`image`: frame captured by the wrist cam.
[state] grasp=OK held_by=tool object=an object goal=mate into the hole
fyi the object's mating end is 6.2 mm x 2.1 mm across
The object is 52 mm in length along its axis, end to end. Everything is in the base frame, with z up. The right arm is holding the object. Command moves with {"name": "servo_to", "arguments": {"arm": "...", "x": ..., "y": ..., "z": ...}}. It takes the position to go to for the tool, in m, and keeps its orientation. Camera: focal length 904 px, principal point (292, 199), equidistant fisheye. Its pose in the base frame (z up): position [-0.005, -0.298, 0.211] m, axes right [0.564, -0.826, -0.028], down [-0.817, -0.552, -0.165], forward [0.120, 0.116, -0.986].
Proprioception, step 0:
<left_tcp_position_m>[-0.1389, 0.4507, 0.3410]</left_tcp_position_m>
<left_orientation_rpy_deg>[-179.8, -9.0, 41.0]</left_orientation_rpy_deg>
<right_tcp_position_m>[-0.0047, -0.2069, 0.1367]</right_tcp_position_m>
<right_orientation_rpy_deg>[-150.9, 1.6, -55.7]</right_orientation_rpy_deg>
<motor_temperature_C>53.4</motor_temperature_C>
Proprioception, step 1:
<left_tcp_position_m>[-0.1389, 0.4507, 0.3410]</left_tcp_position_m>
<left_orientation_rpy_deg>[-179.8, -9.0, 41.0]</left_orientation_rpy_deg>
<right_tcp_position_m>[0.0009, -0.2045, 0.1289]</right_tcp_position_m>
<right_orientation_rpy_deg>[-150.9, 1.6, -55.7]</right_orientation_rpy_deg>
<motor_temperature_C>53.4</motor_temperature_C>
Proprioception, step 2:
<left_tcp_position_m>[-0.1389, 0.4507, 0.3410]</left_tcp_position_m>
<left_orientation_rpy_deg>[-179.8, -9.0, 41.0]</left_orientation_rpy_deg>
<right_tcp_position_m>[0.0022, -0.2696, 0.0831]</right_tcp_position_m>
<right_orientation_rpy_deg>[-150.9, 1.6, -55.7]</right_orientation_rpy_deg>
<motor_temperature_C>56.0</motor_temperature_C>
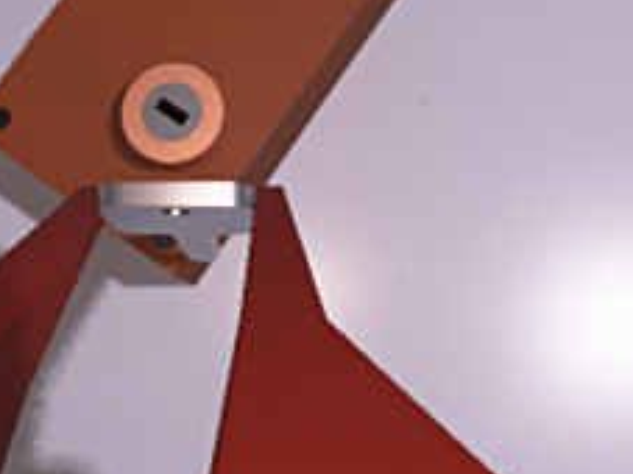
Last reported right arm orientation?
[-150.9, 1.6, -55.7]
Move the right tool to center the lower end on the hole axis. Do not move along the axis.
{"name": "servo_to", "arguments": {"arm": "right", "x": 0.0212, "y": -0.2474, "z": 0.0831}}
